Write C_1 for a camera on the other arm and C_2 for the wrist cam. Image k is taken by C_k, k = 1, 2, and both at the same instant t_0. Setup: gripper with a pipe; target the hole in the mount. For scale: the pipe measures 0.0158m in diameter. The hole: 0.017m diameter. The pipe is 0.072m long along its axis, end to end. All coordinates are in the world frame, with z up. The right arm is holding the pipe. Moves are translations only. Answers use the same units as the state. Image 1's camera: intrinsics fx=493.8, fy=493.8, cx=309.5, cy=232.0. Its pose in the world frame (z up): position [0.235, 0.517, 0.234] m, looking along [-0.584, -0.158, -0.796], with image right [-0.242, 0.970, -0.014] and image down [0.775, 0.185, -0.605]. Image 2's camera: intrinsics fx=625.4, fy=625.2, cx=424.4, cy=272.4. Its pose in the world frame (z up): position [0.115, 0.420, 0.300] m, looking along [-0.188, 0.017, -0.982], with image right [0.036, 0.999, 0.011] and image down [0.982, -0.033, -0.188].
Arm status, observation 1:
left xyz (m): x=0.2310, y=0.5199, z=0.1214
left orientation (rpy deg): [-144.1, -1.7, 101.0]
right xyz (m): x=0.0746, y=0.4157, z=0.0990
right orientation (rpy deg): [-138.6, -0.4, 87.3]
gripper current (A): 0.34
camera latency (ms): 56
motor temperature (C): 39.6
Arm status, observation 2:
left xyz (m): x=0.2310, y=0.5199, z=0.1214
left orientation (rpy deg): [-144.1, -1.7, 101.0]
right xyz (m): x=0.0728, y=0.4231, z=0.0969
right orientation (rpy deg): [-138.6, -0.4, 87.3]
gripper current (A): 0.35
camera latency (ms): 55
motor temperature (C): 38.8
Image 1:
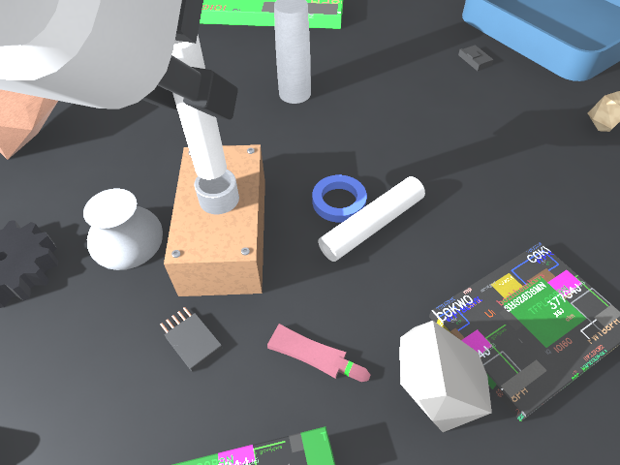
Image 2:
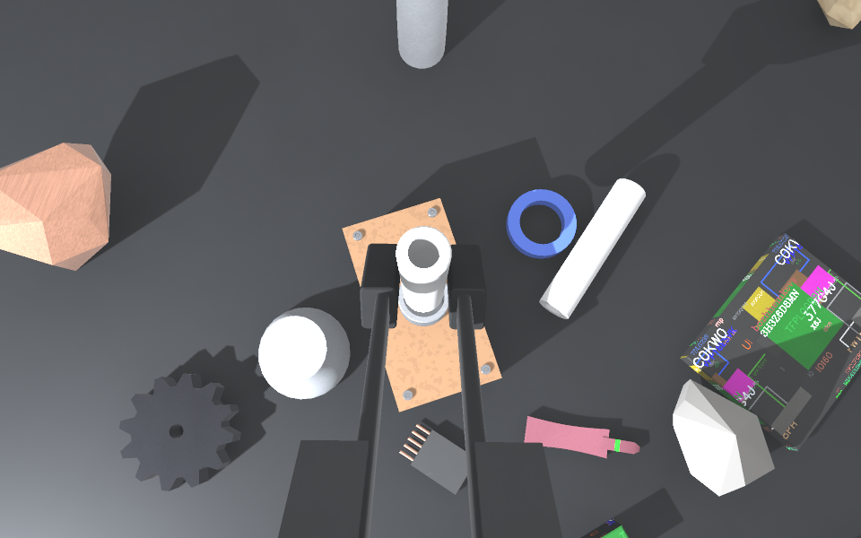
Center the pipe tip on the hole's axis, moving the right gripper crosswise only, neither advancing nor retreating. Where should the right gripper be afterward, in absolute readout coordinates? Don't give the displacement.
x=0.0729, y=0.4234, z=0.0969
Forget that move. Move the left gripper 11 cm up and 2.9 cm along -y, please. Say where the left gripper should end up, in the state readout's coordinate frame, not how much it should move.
x=0.2310, y=0.4909, z=0.2314
